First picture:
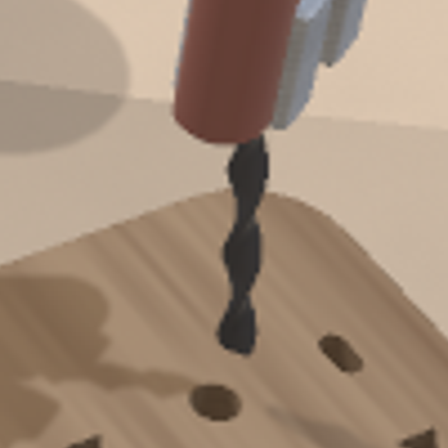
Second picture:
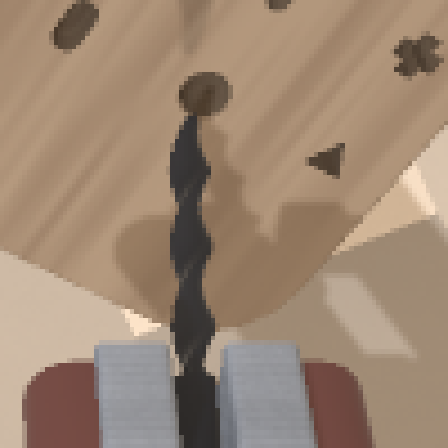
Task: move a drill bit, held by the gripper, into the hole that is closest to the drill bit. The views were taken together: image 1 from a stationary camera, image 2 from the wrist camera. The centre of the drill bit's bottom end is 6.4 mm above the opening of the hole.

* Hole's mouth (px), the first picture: [216, 401]
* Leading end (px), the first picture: [235, 346]
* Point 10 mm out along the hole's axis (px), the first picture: [232, 336]
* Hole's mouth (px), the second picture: [205, 95]
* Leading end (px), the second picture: [189, 129]
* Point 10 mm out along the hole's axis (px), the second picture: [214, 148]
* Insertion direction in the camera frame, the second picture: [0.00, -0.68, 0.73]
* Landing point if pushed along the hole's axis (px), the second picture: [183, 95]
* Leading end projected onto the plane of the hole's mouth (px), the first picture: [224, 388]

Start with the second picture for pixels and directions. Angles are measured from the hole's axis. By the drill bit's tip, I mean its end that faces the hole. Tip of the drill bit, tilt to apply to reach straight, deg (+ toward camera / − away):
-8°

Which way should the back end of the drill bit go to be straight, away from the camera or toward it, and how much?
Toward the camera, 8 degrees.

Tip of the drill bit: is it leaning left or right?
Right.

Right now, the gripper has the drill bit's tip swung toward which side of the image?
Right

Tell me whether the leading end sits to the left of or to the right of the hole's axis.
Left

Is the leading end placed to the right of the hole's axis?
No

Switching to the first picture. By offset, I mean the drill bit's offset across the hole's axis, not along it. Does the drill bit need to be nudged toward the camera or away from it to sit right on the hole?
Toward it
